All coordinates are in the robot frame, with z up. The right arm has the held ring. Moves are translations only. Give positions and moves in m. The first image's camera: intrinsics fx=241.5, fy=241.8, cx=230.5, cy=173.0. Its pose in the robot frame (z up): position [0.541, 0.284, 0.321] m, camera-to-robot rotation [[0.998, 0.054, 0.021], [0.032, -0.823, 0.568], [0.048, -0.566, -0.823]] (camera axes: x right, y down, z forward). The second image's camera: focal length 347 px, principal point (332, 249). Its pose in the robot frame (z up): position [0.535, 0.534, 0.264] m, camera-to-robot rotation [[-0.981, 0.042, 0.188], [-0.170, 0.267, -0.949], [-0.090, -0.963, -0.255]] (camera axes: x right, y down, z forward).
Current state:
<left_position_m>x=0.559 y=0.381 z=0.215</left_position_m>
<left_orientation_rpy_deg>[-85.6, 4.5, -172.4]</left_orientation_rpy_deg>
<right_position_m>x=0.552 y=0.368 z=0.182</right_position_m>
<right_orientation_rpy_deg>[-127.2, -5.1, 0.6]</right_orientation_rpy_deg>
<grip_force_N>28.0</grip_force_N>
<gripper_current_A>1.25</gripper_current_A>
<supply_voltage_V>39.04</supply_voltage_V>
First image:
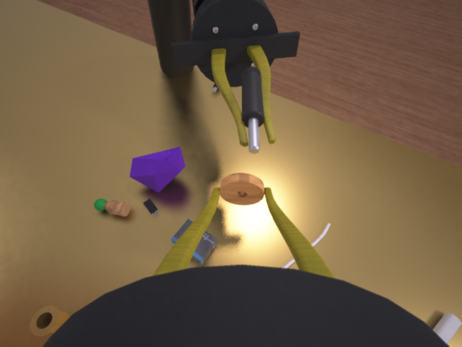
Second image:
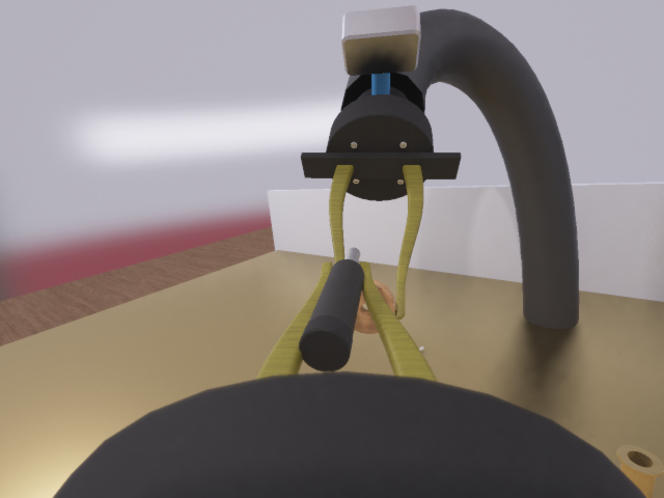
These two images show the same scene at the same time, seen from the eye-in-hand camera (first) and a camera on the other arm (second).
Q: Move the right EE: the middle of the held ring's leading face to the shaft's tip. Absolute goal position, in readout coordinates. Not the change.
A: x=0.556 y=0.371 z=0.214
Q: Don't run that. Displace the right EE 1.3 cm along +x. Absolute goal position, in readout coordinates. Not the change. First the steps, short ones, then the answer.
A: Now at x=0.552 y=0.368 z=0.182
Move by x=0.013 y=0.000 z=0.000
x: 0.552 + 0.013 = 0.565
y: 0.368 + 0.000 = 0.368
z: 0.182 + 0.000 = 0.182
So: x=0.565 y=0.368 z=0.182
